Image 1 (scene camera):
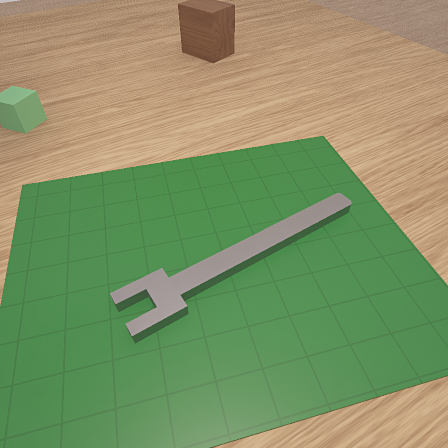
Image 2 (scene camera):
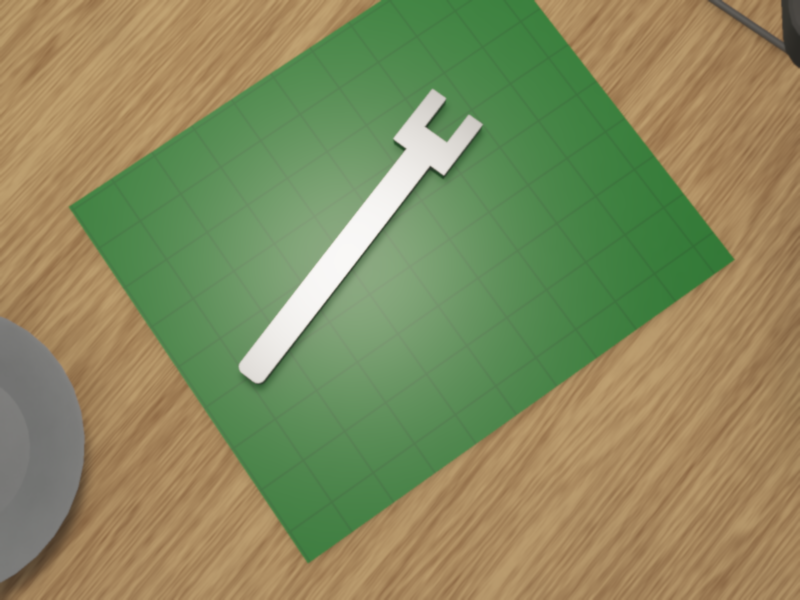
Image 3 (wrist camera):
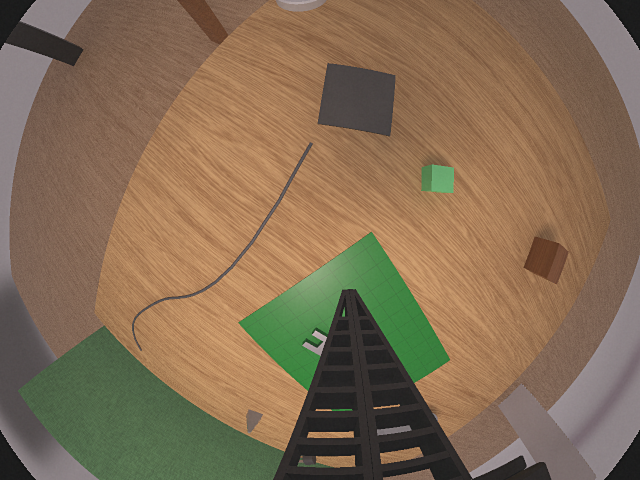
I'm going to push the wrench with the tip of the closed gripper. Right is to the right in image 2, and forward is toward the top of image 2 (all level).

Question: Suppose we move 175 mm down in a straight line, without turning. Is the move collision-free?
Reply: Yes.
